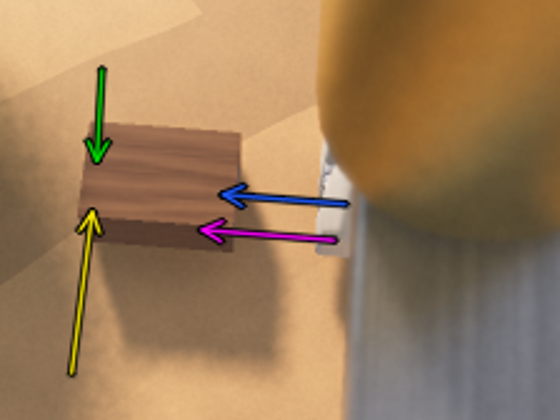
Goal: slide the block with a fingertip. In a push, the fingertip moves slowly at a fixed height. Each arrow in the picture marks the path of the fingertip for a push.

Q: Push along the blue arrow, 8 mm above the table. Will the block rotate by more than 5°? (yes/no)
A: no

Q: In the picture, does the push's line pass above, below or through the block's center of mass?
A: Through it

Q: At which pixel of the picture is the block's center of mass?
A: (164, 189)

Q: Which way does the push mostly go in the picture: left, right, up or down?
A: left
